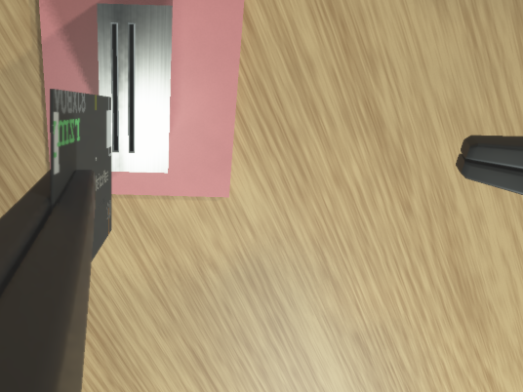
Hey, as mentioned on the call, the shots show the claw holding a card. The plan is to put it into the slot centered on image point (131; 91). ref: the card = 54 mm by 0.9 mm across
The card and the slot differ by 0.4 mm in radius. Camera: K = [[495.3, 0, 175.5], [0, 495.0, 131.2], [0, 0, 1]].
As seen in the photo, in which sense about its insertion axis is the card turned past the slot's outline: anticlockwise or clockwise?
anticlockwise

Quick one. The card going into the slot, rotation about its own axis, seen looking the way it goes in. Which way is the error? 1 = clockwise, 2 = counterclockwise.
2

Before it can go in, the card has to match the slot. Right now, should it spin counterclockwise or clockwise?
clockwise

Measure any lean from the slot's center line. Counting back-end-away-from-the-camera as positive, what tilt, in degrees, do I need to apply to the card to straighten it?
17 degrees

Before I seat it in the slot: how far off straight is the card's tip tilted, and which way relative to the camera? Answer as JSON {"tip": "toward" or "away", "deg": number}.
{"tip": "away", "deg": 17}

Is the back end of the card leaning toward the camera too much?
Yes

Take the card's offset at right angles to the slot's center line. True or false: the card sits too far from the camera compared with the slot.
True

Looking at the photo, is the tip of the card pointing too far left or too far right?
It's pointing too far right.

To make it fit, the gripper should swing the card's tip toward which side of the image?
Left
